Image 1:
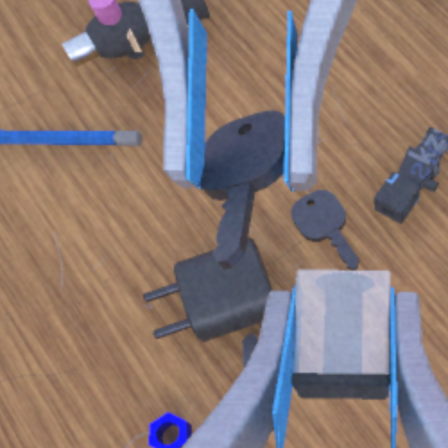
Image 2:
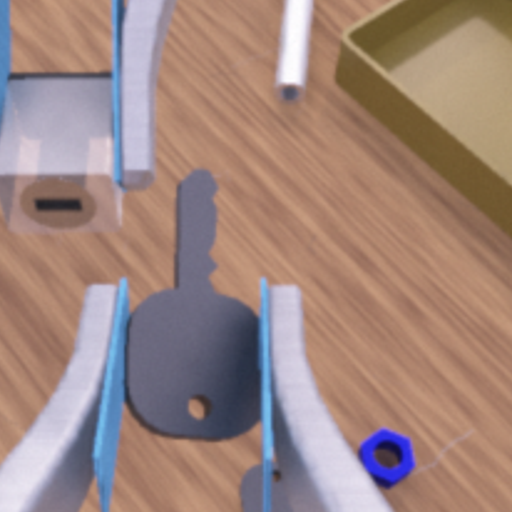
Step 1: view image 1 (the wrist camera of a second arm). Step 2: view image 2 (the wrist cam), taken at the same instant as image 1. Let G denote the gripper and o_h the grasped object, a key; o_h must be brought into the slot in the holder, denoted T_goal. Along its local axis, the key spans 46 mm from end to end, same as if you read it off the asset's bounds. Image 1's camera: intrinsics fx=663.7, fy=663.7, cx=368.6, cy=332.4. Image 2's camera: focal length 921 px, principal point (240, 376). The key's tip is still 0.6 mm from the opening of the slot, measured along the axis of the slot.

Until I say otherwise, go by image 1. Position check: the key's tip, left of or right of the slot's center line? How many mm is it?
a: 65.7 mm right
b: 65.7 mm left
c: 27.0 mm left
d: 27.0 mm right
c
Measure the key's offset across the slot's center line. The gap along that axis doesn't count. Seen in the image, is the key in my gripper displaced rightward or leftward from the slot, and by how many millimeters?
Leftward, 27.0 mm
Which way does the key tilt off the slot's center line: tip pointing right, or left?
left
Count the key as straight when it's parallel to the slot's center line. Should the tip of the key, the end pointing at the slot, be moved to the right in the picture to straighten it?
Yes
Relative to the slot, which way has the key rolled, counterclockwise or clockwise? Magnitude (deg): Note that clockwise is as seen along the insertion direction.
clockwise, 21°
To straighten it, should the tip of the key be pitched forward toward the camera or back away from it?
The tip should be pitched back away from the camera.
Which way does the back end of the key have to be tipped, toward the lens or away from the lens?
Toward the lens
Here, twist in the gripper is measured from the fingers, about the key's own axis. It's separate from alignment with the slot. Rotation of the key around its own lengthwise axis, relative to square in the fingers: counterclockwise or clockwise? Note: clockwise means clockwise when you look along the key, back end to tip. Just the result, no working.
clockwise
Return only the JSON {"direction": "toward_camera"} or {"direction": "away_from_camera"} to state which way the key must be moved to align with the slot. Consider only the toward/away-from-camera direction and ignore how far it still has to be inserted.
{"direction": "away_from_camera"}
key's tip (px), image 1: (225, 265)
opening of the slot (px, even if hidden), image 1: (344, 283)
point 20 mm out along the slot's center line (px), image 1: (346, 205)
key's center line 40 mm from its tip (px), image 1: (247, 138)
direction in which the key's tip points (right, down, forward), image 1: [-0.03, 0.85, -0.53]
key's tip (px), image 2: (200, 172)
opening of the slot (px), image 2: (58, 204)
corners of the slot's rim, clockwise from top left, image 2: (32, 198), (80, 197), (83, 210), (36, 211)
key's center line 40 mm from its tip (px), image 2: (196, 398)
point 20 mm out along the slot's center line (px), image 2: (47, 295)
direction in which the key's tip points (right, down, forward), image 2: [0.00, -0.97, 0.25]
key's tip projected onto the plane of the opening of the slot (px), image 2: (200, 169)
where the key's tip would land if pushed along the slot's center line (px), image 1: (224, 267)
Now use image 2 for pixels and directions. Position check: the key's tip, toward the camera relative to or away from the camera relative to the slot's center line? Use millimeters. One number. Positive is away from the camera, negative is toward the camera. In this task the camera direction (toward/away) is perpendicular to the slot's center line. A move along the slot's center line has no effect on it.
-12.4
